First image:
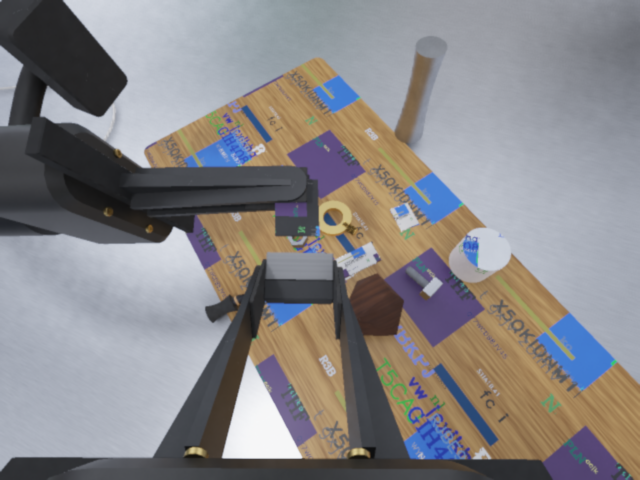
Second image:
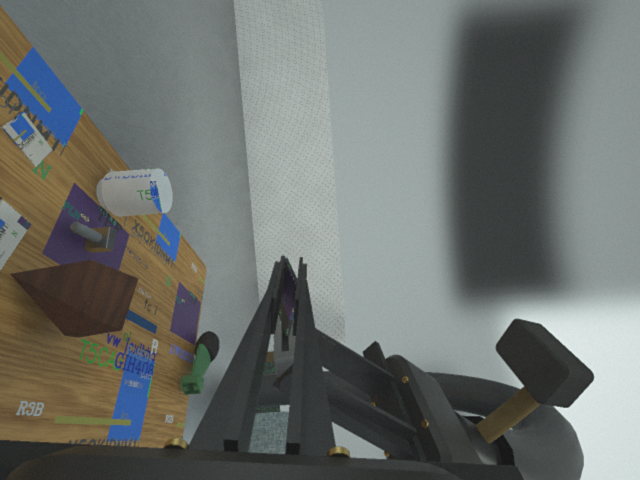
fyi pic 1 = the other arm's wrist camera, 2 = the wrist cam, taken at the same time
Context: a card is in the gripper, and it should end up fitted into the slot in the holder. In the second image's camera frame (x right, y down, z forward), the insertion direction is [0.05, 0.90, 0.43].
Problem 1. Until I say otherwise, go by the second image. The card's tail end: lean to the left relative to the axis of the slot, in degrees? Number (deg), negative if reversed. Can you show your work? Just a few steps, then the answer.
Leading end at [282, 320]
30 mm back along its center line: [290, 273]
If it were straight, that would be at [276, 272]
The difference has a component of 14.4 px to the right
At about 2.03 px/mm, that's 14.4 / 2.03 = 7.1 mm
Its tail end leans asin(7.1 / 30) = 14° that way, so its leading end points to the left
Answer: -14

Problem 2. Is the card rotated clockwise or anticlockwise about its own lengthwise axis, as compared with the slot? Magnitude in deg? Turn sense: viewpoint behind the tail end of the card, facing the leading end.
13° anticlockwise

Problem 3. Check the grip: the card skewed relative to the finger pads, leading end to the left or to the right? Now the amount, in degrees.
6° left

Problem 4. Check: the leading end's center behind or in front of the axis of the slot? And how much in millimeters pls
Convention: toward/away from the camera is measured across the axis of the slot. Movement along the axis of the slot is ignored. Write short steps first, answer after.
The second image: leading end at [282, 320], slot at [284, 334]
The first image: leading end at [297, 236], slot at [300, 256]
Let g be the gap along the axis, d the offset away from the second image's camera, and s the offset to the right in the second image
s ≈ -0.4 mm
In the second image it looks 7.4 mm out along the axis: 0.75 g + 0.66 d = 7.4
In the first image it looks -1.9 mm across the axis (right is positive): 1.0 d + 0.02 s = -1.9
Solving: g = 11.5 mm, d = -1.9 mm
Answer: 1.9 mm in front

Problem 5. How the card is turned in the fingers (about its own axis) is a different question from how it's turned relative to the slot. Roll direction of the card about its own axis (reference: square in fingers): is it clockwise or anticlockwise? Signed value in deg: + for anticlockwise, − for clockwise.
+19

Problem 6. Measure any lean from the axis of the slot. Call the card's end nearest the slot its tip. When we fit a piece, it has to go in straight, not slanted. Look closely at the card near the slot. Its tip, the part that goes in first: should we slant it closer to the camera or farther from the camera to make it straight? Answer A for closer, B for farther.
A

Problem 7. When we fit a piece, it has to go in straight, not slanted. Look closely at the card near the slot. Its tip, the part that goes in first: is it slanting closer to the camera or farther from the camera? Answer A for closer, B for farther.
B
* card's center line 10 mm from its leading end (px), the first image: [297, 218]
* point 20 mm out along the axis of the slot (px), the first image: [301, 221]
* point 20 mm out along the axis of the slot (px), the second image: [281, 304]
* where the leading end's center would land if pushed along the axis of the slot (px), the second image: [284, 336]
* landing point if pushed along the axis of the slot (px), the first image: [296, 256]
